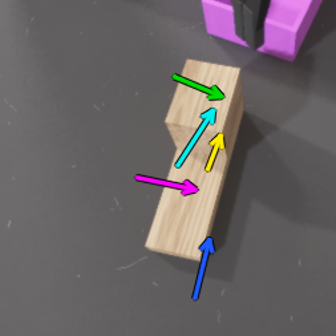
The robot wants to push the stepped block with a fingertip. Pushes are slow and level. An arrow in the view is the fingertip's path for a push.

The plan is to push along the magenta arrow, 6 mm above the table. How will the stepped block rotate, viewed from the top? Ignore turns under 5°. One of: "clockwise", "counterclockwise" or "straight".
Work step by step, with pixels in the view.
The push goes from (137, 177) to (195, 189).
In the view, it goes mostly right.
The center of mass is at (203, 138). Projected to the push's height, it's at (206, 148).
The push's line passes below the center of mass.
Pushing right, below the center of mass, turns it counterclockwise.
Answer: counterclockwise
